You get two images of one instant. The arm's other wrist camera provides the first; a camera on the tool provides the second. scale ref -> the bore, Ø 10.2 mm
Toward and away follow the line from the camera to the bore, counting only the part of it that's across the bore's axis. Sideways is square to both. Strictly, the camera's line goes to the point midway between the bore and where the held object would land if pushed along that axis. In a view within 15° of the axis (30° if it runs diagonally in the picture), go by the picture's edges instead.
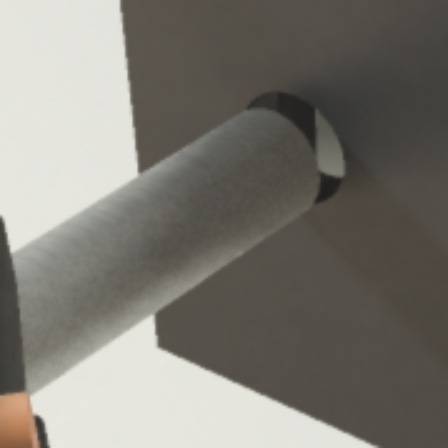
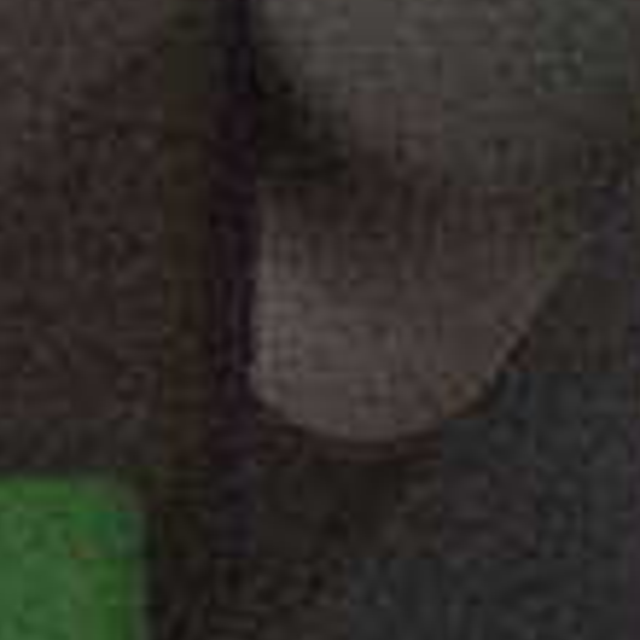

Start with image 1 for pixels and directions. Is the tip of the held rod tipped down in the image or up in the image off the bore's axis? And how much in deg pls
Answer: 3° down
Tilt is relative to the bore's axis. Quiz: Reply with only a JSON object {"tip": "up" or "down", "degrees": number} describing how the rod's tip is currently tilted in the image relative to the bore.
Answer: {"tip": "down", "degrees": 3}
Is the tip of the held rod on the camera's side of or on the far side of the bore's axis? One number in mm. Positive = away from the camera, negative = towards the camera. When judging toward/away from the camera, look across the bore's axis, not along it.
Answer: 0.0
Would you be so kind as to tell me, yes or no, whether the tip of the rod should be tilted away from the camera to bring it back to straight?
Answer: No
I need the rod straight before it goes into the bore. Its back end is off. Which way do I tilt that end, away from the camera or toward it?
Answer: Away from the camera.
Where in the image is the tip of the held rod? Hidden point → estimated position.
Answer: (276, 160)
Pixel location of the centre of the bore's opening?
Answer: (291, 148)
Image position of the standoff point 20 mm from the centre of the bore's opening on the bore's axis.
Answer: (130, 269)
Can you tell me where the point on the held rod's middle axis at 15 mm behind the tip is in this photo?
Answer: (153, 238)
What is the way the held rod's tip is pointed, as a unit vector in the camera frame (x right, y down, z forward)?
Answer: [0.73, -0.46, 0.50]
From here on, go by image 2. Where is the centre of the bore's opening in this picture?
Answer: (368, 299)
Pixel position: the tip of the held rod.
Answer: (367, 291)
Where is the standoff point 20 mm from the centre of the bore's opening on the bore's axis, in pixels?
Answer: (356, 206)
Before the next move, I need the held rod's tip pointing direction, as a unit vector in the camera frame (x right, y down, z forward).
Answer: [-0.14, 0.15, 0.98]
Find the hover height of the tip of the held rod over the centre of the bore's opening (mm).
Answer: 2.1
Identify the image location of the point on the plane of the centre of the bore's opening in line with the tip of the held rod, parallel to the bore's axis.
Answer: (368, 299)
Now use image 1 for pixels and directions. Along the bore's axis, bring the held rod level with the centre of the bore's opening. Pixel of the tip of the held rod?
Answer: (291, 148)
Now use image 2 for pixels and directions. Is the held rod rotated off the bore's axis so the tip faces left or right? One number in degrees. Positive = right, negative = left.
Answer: -4
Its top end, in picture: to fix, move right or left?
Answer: left
